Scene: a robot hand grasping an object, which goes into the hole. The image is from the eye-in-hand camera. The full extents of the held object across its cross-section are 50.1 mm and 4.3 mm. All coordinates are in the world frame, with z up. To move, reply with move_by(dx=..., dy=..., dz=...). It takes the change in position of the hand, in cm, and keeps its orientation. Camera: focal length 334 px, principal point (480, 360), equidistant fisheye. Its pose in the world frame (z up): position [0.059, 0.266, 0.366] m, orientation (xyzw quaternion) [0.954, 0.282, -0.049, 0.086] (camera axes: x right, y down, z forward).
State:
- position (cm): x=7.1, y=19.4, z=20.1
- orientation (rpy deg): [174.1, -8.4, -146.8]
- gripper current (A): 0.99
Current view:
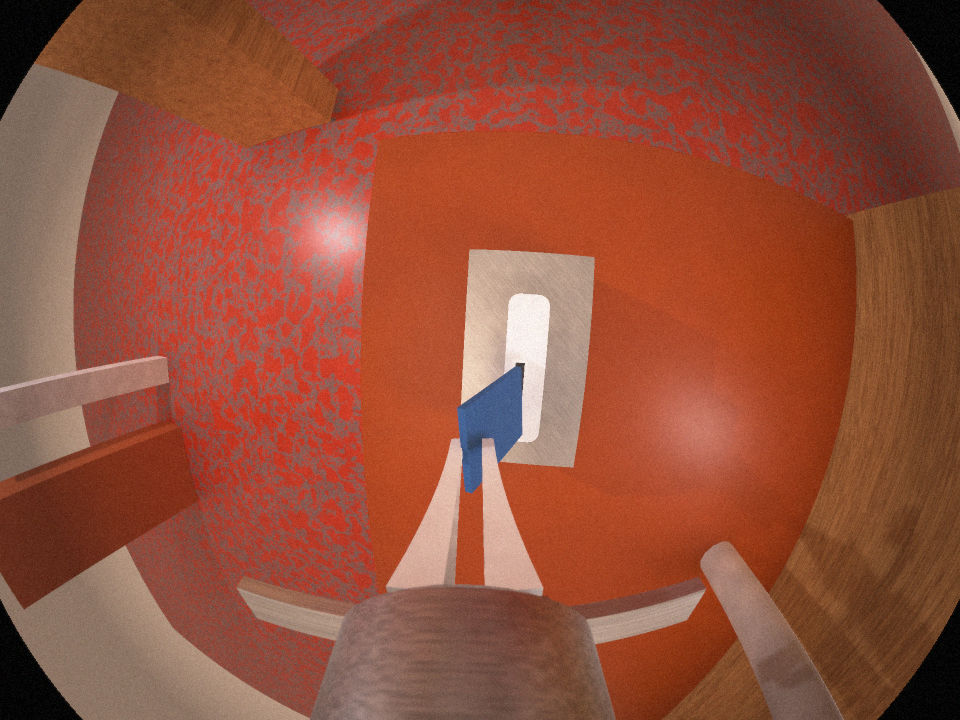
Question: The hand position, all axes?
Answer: x=7.1, y=19.4, z=20.1
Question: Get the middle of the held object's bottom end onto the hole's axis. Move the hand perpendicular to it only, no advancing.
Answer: move_by(dx=-0.1, dy=-0.1, dz=0.0)
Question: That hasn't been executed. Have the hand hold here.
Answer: move_by(dx=0.0, dy=0.0, dz=0.0)
